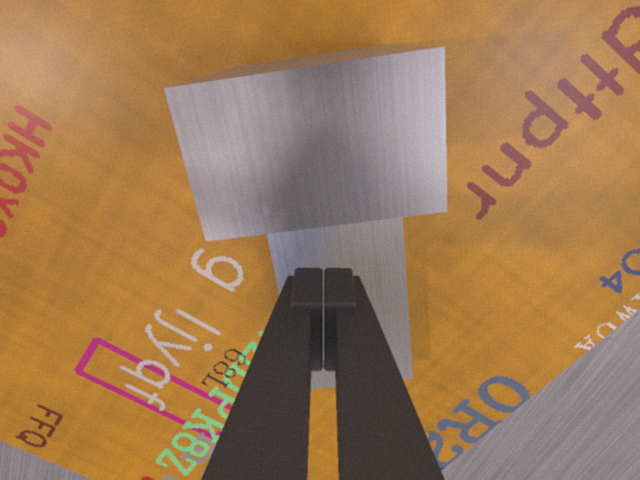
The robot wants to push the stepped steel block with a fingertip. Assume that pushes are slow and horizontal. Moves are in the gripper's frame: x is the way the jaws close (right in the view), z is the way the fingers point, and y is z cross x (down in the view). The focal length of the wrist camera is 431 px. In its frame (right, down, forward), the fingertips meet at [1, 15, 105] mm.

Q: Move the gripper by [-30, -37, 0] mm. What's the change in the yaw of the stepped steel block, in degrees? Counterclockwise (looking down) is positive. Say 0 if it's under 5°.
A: -16
